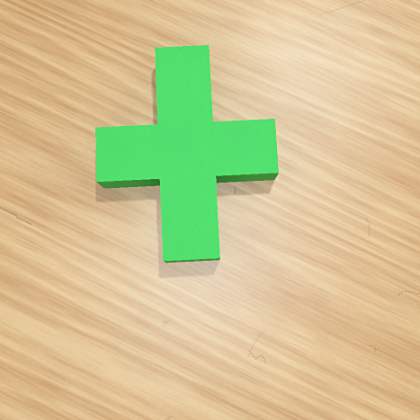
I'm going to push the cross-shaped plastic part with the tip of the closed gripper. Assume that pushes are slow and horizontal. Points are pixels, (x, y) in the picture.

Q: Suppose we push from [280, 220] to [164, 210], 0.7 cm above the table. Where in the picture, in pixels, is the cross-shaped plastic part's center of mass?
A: [187, 154]

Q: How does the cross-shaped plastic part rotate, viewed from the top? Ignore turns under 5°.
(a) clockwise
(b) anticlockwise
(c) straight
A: a
